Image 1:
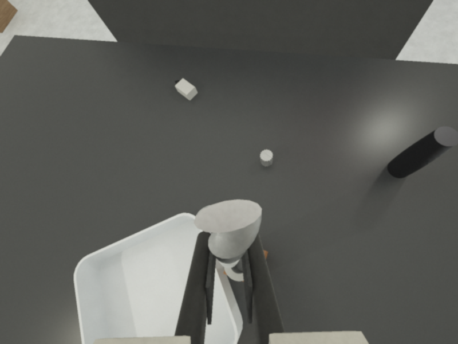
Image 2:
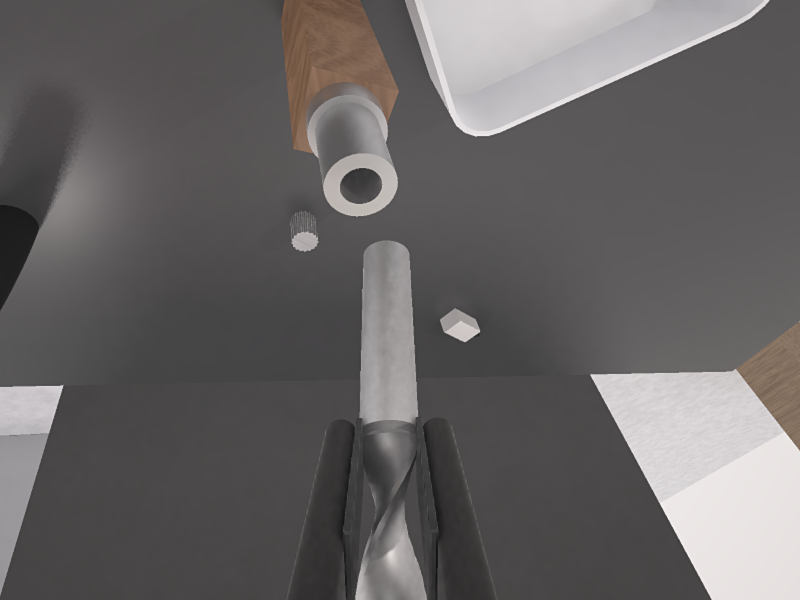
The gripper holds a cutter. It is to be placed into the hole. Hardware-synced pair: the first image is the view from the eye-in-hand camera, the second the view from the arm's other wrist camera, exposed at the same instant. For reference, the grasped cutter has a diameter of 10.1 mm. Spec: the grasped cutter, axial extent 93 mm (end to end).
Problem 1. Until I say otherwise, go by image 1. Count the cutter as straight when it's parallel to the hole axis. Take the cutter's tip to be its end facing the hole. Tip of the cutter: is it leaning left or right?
Left.
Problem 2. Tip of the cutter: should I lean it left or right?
Right.
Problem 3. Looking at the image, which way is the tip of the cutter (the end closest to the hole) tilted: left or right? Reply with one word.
left
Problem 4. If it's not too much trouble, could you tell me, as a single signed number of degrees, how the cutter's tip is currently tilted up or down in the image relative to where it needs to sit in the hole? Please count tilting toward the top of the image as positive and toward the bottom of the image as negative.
-4°
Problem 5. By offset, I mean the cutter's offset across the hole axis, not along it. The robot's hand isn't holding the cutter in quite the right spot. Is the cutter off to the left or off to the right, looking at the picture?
It's off to the left.
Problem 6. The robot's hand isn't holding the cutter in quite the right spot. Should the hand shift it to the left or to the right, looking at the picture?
It should shift it to the right.
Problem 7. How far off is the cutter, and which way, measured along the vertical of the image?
4.0 mm toward the top
